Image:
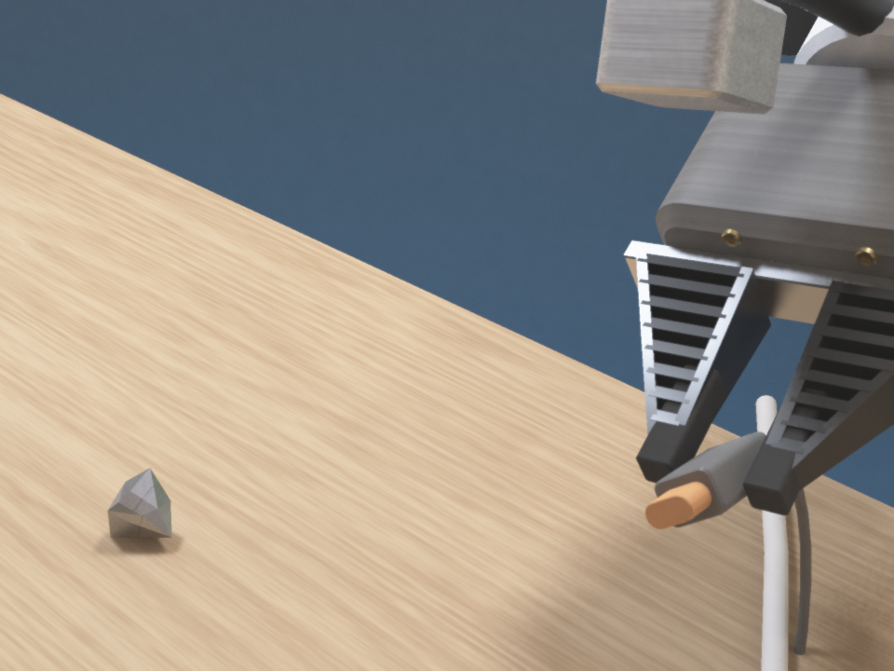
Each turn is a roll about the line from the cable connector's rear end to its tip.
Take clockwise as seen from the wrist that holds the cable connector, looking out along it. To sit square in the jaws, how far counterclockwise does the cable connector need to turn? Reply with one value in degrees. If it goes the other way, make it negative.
30.0
